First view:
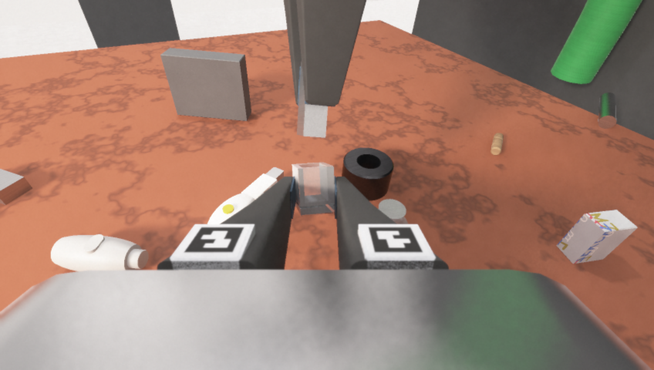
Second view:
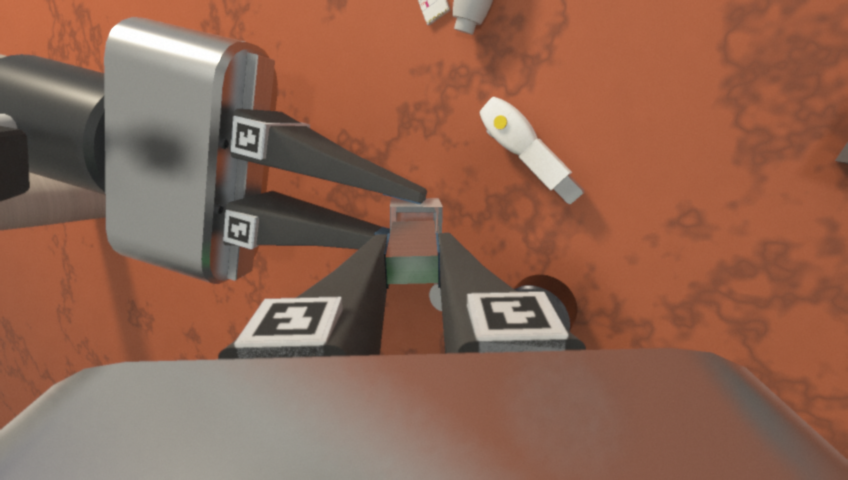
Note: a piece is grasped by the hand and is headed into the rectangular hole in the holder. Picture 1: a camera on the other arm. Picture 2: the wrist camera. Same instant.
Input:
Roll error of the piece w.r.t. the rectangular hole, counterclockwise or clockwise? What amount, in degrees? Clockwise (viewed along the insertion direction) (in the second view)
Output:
counterclockwise, 3 degrees
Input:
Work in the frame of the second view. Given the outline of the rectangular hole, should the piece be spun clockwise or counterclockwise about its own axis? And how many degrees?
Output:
clockwise, 3 degrees
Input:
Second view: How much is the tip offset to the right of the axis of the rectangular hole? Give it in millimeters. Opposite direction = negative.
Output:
-2
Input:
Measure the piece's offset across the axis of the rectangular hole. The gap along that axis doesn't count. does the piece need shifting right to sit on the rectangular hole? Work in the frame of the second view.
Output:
yes
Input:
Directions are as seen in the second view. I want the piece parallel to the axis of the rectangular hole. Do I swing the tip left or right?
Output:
left
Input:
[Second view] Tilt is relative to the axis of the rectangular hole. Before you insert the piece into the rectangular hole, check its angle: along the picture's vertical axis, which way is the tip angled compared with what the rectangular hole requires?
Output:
Up
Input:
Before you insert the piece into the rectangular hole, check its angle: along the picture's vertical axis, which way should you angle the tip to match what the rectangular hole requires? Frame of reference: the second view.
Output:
Down
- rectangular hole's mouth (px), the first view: (311, 165)
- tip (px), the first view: (310, 136)
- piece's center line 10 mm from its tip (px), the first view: (311, 116)
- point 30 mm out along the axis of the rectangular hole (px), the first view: (308, 107)
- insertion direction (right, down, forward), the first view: [0.05, 0.99, 0.16]
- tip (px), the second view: (413, 232)
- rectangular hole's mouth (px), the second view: (416, 224)
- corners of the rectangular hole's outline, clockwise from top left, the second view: (396, 212), (436, 212), (435, 236), (396, 236)
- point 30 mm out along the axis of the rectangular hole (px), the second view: (418, 241)
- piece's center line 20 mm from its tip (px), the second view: (413, 250)
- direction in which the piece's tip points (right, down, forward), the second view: [-0.01, -0.38, 0.92]
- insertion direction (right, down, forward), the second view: [-0.06, -0.27, 0.96]
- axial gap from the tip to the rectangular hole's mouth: 15 mm
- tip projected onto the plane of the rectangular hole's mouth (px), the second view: (412, 224)
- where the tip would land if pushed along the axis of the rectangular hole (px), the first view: (312, 165)
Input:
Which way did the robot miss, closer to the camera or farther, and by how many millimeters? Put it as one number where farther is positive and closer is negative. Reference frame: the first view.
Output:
-2 mm
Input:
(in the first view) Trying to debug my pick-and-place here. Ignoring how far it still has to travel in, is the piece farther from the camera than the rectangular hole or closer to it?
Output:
Closer
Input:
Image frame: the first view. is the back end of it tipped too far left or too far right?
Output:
right
